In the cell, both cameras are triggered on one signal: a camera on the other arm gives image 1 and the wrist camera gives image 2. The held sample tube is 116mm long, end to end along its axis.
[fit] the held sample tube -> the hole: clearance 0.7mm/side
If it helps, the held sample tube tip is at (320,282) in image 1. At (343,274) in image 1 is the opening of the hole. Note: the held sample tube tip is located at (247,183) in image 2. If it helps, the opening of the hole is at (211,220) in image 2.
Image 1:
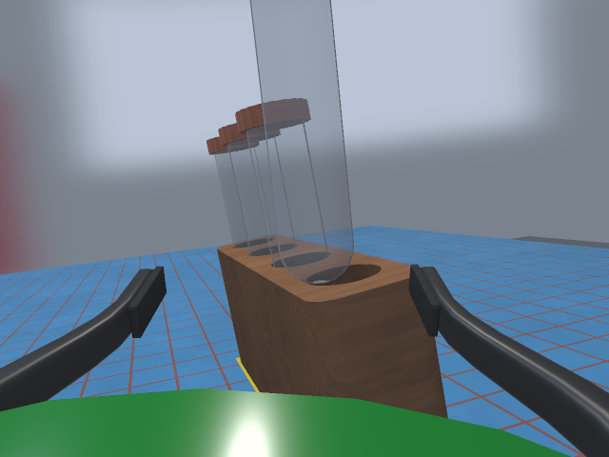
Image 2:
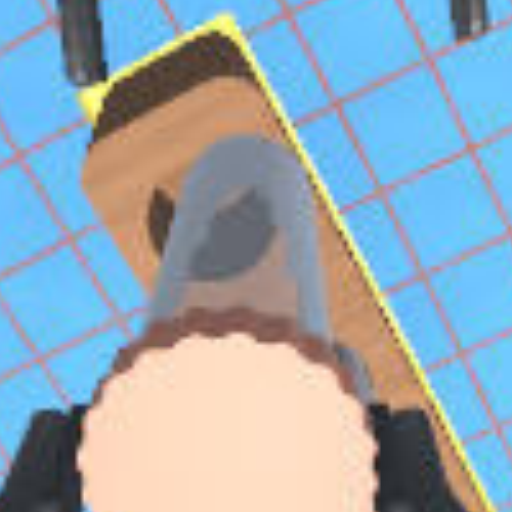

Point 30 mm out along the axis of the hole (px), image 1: (327,186)
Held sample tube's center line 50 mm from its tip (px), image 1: (303,124)
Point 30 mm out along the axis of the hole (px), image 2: (217,269)
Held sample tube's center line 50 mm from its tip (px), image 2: (241,264)
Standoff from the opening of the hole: 0.3 mm
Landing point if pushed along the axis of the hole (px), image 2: (247,182)
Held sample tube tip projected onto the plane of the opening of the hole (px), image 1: (320,283)

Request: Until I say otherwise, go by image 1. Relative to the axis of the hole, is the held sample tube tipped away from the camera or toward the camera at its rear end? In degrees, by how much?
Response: Toward, 1°

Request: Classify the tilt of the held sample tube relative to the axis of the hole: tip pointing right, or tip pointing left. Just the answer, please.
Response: Left

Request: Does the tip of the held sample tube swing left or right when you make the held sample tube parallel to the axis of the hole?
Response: Right

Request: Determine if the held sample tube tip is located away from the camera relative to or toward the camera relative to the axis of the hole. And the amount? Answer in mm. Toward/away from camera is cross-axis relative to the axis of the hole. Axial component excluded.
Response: Toward, 6.6 mm
